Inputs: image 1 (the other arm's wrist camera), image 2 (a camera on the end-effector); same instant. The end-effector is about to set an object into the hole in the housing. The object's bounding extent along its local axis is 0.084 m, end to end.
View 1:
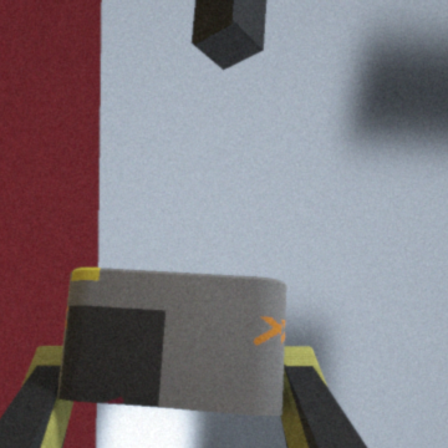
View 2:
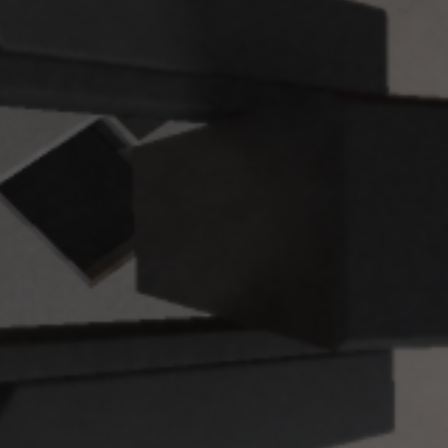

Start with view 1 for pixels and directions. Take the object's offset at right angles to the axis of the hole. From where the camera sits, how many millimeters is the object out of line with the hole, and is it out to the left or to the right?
5.5 mm, to the right
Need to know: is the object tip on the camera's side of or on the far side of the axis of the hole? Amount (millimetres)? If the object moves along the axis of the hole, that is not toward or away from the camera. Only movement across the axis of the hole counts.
Far side, 1.7 mm
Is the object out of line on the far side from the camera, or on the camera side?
On the far side from the camera, 1.7 mm.
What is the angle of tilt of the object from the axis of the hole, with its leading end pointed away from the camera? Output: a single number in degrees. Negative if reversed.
-1.0
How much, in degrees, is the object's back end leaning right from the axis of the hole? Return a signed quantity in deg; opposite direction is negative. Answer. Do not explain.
0.8
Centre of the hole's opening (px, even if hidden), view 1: (190, 292)
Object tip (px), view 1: (227, 48)
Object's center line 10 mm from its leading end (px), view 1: (229, 17)
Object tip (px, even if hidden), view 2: (215, 221)
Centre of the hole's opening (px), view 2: (98, 197)
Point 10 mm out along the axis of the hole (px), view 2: (104, 197)
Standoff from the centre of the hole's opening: 69.8 mm
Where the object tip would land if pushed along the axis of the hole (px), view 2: (141, 219)
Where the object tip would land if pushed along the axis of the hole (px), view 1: (212, 295)
